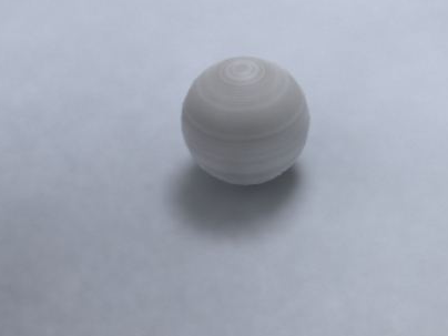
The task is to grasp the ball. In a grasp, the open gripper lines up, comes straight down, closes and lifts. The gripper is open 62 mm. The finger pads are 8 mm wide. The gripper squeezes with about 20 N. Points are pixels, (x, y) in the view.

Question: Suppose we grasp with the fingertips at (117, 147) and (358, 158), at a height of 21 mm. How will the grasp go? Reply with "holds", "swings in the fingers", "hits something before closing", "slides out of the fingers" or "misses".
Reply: slides out of the fingers
